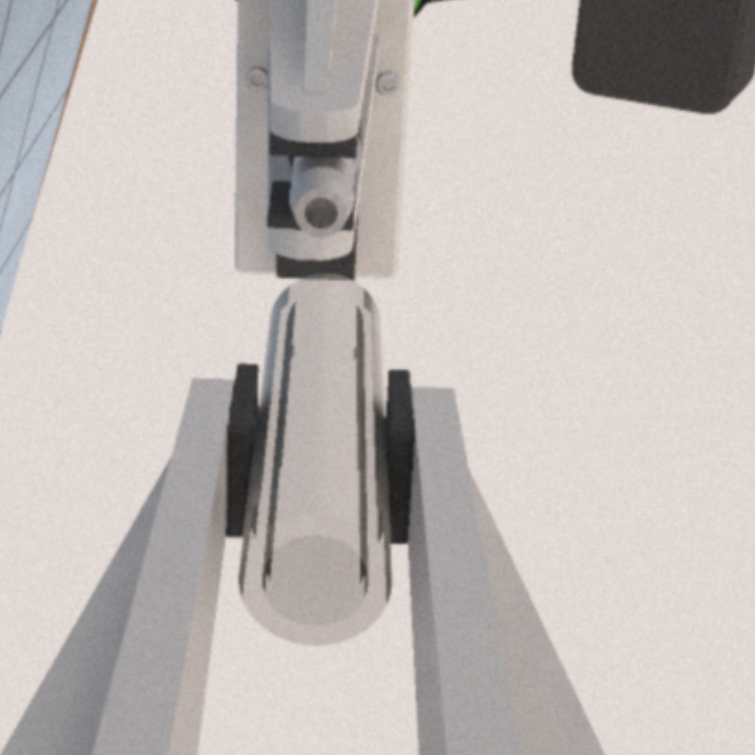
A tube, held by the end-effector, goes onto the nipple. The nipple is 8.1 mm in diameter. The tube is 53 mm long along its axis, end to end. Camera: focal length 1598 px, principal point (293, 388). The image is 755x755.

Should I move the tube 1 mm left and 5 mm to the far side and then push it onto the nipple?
Not yet. That move goes the wrong way. Move the tube 1 mm left and 5 mm to the near side. Then guide it straight on.
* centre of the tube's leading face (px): (325, 325)
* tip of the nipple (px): (321, 213)
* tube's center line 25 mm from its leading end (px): (321, 427)
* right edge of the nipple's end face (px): (346, 214)
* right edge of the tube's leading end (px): (381, 327)
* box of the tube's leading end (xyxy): [269, 272, 381, 376]
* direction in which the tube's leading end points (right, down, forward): [0.03, -0.43, 0.90]
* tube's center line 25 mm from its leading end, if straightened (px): (321, 427)
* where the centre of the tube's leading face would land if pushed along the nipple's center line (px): (328, 249)
